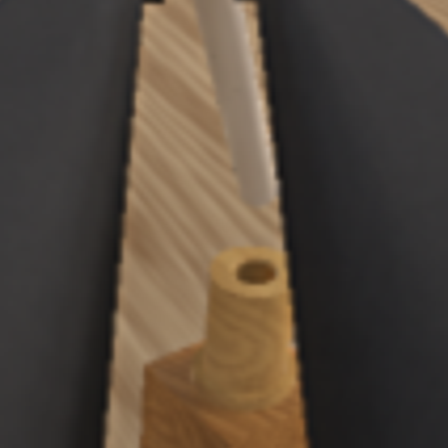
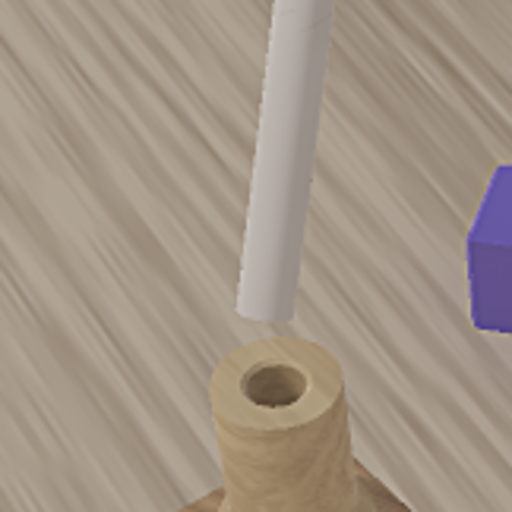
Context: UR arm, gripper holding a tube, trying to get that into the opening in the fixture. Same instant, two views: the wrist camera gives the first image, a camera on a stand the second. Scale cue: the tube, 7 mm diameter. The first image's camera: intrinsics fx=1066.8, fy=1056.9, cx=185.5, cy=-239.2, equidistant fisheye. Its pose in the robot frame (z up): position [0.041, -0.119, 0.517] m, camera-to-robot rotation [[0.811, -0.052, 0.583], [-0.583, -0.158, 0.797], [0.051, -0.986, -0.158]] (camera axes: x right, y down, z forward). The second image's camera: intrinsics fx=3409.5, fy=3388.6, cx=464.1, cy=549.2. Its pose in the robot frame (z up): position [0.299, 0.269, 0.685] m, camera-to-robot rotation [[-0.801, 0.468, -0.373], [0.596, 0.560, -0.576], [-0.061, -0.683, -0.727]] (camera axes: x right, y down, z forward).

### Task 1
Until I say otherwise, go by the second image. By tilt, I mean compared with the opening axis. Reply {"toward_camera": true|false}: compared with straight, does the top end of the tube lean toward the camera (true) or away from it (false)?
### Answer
{"toward_camera": false}

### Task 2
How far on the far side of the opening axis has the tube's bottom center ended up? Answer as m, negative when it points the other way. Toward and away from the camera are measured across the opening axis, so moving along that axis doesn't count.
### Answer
-0.0042

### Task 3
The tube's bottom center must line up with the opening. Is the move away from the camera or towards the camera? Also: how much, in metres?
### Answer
0.0042 m away

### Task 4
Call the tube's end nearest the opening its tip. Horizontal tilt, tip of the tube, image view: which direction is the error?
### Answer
Left

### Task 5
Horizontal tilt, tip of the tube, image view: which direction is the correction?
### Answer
Right
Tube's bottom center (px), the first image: (258, 190)
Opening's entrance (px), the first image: (254, 270)
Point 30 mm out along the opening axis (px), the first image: (268, 134)
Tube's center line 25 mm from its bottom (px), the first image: (242, 116)
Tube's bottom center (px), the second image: (265, 313)
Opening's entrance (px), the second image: (276, 382)
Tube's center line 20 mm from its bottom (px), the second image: (285, 150)
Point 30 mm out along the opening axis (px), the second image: (250, 198)
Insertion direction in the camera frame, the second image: [0.06, 0.68, 0.73]
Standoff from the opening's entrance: 0.0155 m
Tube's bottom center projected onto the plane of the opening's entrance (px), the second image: (278, 406)
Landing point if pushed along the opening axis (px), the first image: (251, 257)

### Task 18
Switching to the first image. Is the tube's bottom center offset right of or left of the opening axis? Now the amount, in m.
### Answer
0.0008 m left
